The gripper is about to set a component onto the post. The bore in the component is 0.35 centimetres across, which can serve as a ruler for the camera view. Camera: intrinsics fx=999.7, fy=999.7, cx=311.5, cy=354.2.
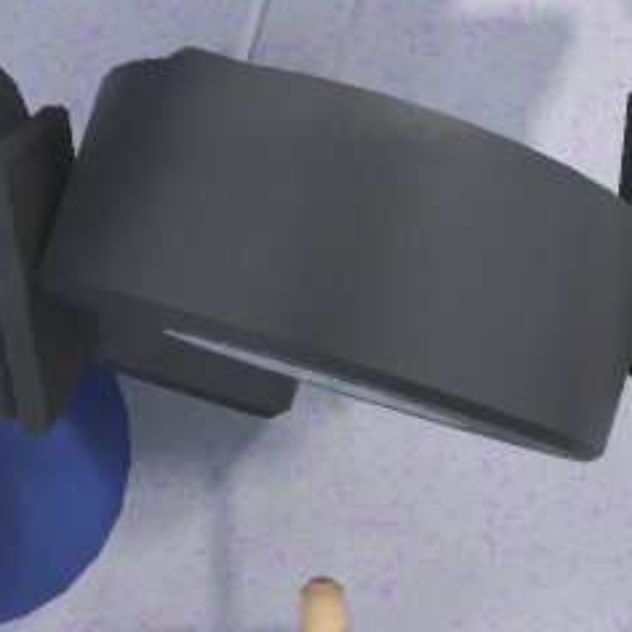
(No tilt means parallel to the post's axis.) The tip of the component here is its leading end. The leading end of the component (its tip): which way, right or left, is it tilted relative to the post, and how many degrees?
Left, 18.7°

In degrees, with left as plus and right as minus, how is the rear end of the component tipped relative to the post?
-18.7°

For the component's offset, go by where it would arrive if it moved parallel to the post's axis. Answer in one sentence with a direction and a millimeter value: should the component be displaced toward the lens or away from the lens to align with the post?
It should be displaced 2.3 mm toward the lens.

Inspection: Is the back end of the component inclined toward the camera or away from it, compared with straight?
The back end is inclined 10.0° away from the camera.
